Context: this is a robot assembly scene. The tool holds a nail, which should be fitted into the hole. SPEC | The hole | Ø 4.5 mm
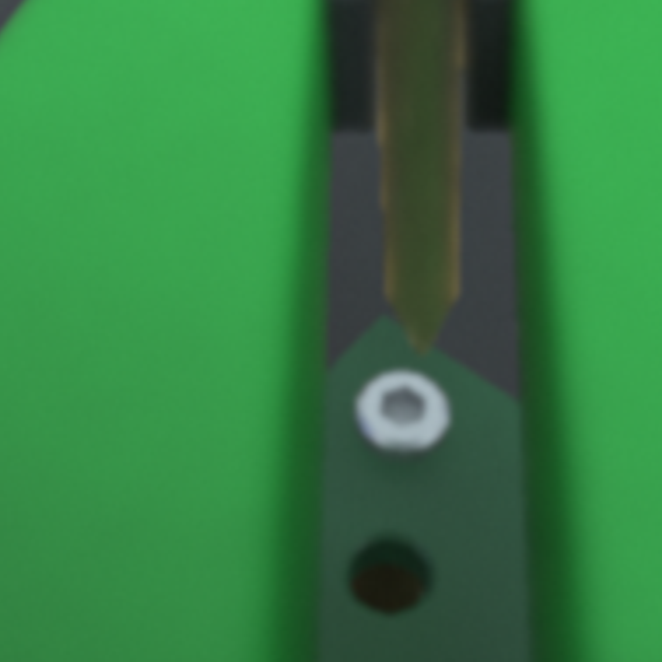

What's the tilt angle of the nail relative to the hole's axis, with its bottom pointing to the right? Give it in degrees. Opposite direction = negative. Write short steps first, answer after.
Bottom at (422, 351)
20 mm back along its center line: (420, 100)
If it were straight, that would be at (451, 91)
The difference has a component of 30.3 px to the left
At about 21.28 px/mm, that's 30.3 / 21.28 = 1.4 mm
Its tail end leans asin(1.4 / 20) = 4° that way, so its bottom points to the right
Final answer: 4
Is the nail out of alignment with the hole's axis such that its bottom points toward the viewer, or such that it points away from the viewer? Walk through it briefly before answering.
Bottom at (422, 351)
20 mm back along its center line: (420, 100)
If it were straight, that would be at (451, 91)
The difference has a component of 11.6 px toward the viewer
At about 15.42 px/mm, that's 11.6 / 15.42 = 0.8 mm
Its tail end leans asin(0.8 / 20) = 2° that way, so its bottom points away from the viewer
Final answer: away
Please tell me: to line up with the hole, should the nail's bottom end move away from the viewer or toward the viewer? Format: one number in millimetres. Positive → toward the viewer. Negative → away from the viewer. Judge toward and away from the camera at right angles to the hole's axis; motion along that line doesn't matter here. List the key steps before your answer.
Bottom at (422, 351), hole at (389, 573)
Gap along the axis ≈ 10.3 mm
Pushed straight in, it lands at (409, 462)
Its miss has a component of 112.1 px away from the viewer
Scale that way ≈ 15.97 px/mm
Offset = 112.1 / 15.97 = 7.0 mm
Final answer: 7.0
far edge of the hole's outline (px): (393, 536)
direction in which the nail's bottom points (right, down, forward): [0.01, 0.75, 0.67]
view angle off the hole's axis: 31°
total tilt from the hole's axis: 5°
